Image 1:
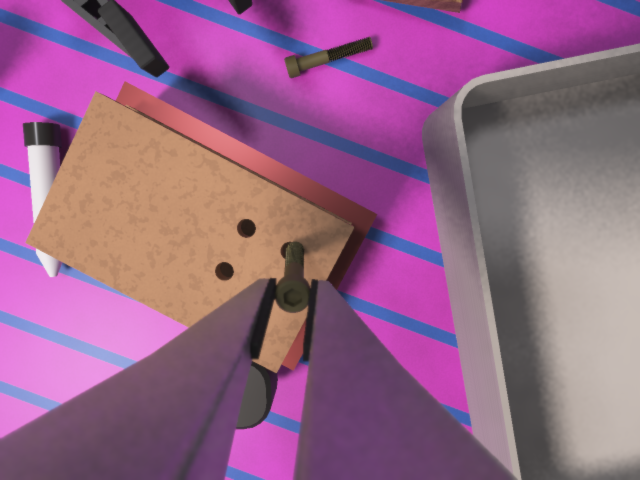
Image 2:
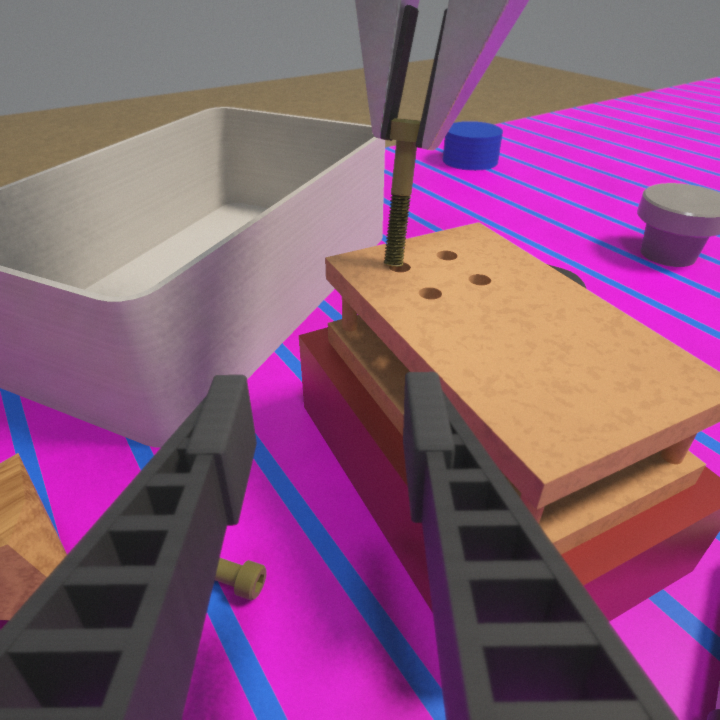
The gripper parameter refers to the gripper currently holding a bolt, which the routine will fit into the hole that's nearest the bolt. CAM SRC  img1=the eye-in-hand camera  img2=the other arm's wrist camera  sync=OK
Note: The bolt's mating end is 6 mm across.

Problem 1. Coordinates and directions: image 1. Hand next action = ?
Swing the bolt's rear end 3 degrees to the left and 13 degrees toward the top of the picture, pivoting on its tip. Shift the bolt 2 mm to the left and 1 mm toward the bottom of the picture. Then push it straight in.
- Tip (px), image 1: x=295, y=249
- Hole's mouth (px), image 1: x=290, y=251
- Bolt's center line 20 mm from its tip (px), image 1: x=294, y=271
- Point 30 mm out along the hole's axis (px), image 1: x=280, y=263
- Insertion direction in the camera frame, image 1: [0.03, -0.09, 1.00]
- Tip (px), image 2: x=393, y=263
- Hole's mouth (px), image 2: x=399, y=267
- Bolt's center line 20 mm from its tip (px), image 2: x=401, y=194
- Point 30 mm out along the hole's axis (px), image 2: x=405, y=164
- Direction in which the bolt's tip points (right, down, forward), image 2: [-0.08, 0.90, 0.43]
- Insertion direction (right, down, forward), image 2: [0.00, 0.79, 0.61]
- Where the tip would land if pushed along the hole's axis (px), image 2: x=393, y=266
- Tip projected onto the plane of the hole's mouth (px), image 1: x=295, y=249
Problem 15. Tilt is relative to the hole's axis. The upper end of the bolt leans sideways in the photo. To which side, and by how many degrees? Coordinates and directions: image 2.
Right, 4°
